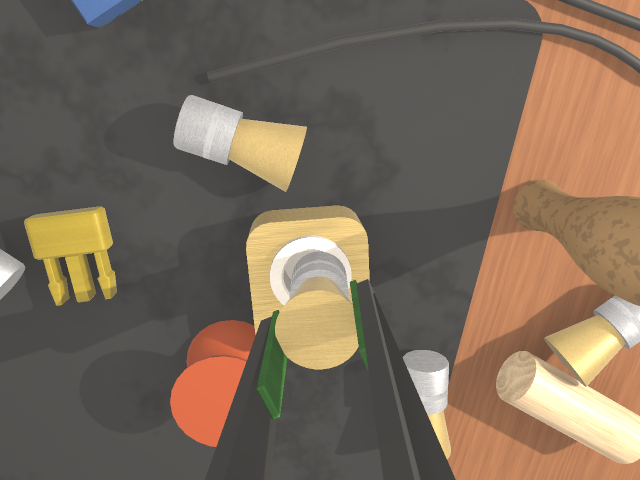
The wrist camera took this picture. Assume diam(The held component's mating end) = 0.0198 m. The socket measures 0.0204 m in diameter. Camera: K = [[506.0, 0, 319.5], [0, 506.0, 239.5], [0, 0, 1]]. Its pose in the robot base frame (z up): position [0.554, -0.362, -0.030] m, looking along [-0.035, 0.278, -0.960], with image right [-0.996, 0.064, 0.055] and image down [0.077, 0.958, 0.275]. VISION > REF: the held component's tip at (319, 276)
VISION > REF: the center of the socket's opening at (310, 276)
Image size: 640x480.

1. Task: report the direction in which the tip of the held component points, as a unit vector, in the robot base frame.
[-0.06, -0.02, -1.00]

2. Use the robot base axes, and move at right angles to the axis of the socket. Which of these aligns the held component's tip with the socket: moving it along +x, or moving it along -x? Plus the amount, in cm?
0.31 cm +x

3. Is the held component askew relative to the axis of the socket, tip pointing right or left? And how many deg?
3° right

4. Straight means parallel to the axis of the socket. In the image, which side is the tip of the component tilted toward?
Right

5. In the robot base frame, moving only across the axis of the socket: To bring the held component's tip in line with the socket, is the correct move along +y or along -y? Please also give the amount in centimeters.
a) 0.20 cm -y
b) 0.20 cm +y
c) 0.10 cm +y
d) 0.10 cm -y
c

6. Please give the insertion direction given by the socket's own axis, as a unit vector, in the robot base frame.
[0.00, 0.00, -1.00]

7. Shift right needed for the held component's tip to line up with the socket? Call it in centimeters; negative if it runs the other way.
-0.32

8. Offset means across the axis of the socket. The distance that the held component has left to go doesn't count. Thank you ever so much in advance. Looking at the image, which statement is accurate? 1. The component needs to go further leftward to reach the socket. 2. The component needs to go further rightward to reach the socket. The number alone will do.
1

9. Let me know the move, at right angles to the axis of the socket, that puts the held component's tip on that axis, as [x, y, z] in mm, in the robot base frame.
[3.1, 1.0, 0.0]

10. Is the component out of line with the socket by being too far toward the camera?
Yes

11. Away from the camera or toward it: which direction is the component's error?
Toward the camera.

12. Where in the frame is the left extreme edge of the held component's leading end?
(294, 279)

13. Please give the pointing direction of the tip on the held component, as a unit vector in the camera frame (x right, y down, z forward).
[0.00, -0.30, 0.95]

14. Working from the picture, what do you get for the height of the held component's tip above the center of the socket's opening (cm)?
0.26

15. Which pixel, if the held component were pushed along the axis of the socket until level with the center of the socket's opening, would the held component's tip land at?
(319, 273)

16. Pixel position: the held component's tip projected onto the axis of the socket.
(311, 279)

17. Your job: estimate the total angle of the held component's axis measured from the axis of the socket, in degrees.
4
